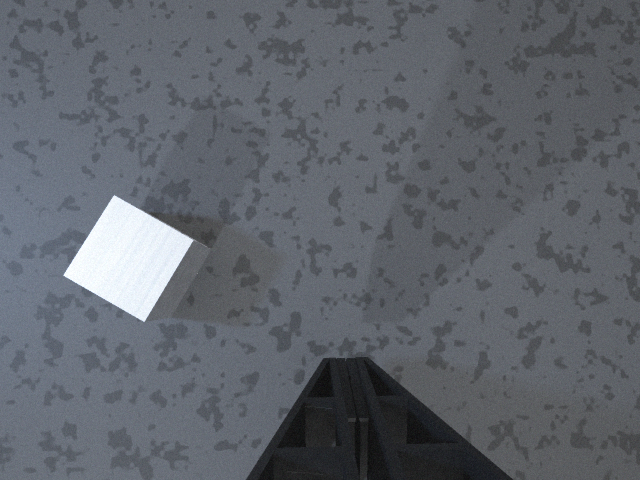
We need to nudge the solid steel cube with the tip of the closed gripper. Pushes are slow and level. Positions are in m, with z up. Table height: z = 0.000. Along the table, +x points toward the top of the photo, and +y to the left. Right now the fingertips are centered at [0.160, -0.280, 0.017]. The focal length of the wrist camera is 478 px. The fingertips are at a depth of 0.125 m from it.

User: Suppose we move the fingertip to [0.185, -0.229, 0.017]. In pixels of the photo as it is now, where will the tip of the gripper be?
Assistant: [152, 284]

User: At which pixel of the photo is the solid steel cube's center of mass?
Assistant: [144, 261]

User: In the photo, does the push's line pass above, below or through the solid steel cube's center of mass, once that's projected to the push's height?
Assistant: Below it

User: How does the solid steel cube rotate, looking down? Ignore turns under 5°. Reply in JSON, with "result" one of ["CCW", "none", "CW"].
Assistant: {"result": "CW"}
